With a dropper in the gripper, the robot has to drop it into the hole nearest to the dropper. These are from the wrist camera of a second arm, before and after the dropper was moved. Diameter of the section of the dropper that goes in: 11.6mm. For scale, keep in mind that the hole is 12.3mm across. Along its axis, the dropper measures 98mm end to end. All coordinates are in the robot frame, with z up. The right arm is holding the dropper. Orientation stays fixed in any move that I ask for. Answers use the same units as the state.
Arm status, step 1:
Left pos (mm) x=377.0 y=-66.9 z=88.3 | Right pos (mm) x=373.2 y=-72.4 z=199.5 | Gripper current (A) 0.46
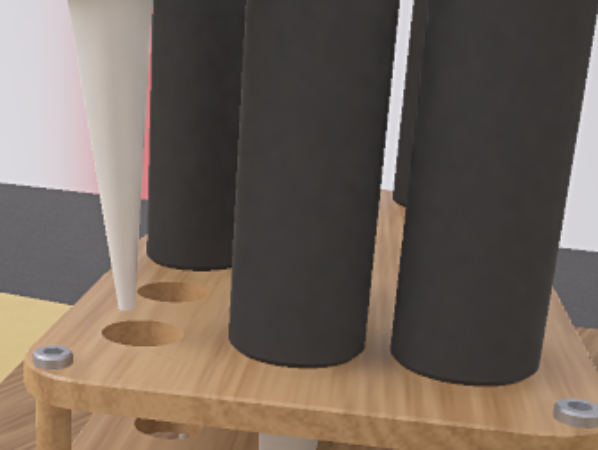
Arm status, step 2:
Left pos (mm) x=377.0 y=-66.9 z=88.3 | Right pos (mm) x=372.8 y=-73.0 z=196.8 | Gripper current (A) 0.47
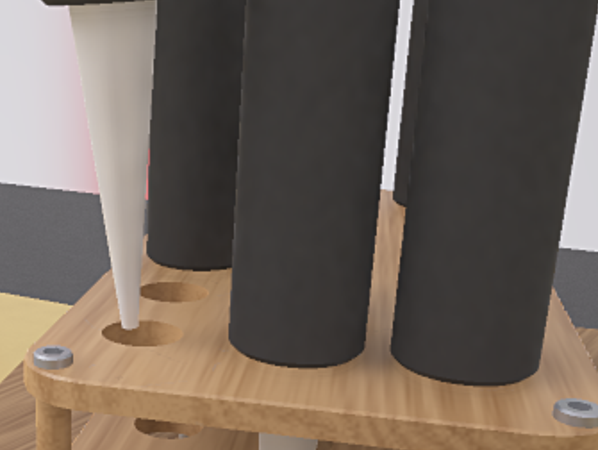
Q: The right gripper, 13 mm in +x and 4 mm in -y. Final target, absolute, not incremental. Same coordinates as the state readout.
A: x=385.8 y=-77.0 z=196.8
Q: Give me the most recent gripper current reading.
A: 0.47 A
